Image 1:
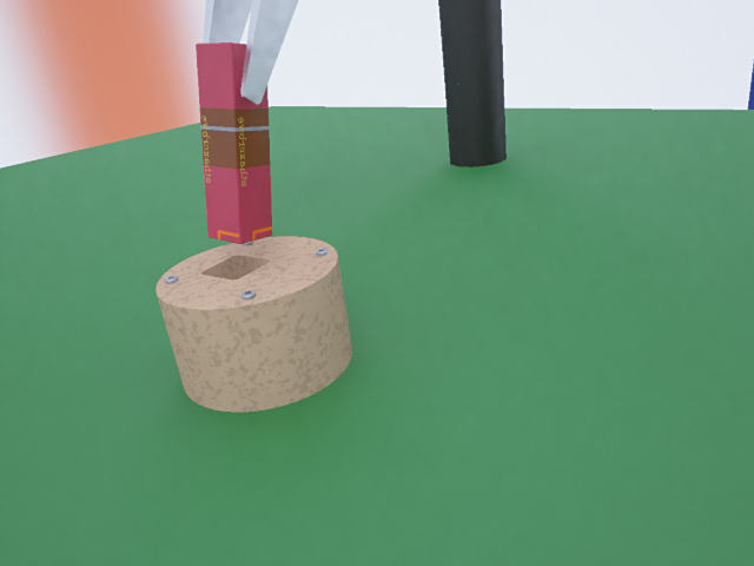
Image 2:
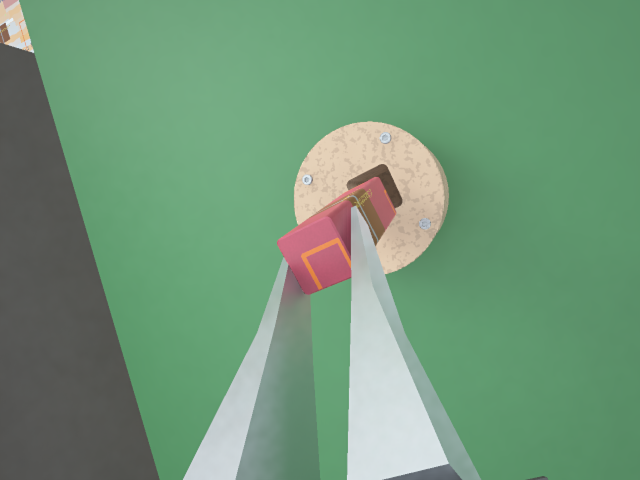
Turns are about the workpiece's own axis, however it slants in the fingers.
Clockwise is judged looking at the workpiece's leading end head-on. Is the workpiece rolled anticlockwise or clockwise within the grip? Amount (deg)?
1 degree clockwise
